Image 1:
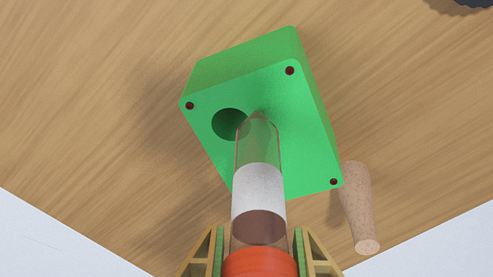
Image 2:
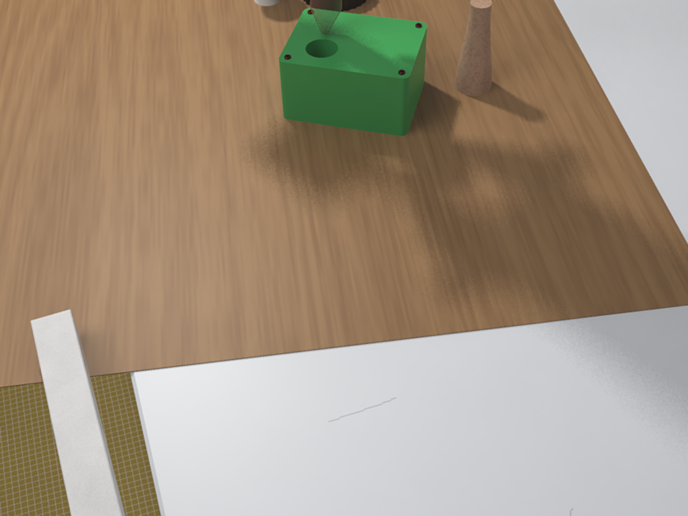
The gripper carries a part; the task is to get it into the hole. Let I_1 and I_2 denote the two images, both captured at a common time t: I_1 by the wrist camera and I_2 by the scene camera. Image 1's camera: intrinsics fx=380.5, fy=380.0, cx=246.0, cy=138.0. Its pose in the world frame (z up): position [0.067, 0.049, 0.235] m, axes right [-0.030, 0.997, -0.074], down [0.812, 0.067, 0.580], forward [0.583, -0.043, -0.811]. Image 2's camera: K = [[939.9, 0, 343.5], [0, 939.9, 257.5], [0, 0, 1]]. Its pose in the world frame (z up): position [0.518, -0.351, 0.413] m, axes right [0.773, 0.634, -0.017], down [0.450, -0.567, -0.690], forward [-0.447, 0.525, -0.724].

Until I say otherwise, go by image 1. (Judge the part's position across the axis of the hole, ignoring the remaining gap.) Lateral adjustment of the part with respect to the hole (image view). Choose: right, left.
Left

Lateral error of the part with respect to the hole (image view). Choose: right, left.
Right

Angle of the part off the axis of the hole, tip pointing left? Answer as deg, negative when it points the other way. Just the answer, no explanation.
4

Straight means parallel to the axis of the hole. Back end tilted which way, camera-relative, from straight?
Away from the camera.

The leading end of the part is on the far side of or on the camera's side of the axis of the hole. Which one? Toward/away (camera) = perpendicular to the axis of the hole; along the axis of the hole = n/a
camera's side
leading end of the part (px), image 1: (256, 113)
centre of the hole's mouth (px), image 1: (231, 124)
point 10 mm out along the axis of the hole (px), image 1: (228, 135)
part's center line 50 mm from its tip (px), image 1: (258, 184)
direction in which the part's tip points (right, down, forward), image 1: [0.01, -0.62, 0.79]
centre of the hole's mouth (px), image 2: (321, 48)
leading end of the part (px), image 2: (324, 32)
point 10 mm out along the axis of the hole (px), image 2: (321, 34)
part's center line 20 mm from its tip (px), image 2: (325, 5)
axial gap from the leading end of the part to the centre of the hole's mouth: 2 mm
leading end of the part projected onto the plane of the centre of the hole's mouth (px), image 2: (324, 34)
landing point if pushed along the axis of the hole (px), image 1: (257, 112)
